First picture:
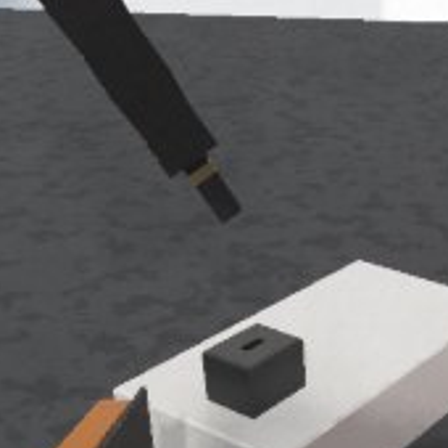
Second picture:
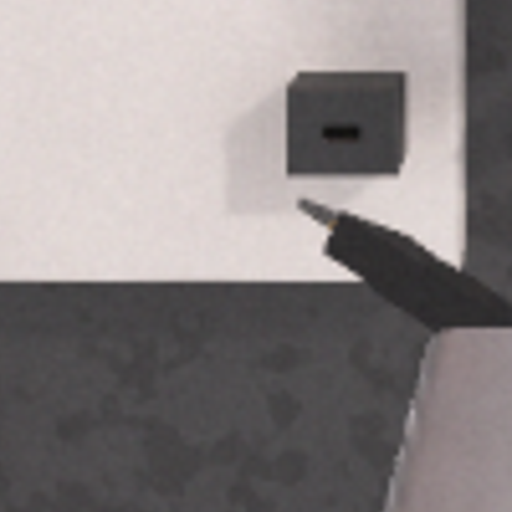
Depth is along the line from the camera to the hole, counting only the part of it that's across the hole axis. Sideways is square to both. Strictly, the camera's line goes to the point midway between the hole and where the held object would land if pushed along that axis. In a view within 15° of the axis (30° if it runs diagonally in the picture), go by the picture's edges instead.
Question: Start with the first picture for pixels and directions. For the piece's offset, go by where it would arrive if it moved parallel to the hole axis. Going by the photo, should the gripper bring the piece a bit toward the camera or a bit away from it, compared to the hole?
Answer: A bit toward the camera, 1.6 mm.

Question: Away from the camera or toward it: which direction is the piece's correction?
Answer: Toward the camera.

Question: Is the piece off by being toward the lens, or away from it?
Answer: Away from the lens, 1.6 mm.

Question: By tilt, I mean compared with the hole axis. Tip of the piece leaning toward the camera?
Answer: No

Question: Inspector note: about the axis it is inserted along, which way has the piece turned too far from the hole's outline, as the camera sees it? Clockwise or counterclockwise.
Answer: clockwise

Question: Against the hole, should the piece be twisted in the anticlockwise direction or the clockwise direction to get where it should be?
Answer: anticlockwise

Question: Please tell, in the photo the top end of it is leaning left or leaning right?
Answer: left

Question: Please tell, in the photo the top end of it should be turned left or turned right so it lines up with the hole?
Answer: right

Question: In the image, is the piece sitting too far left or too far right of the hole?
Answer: Left

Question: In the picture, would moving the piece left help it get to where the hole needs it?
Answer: No

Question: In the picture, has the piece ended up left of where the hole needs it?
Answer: Yes
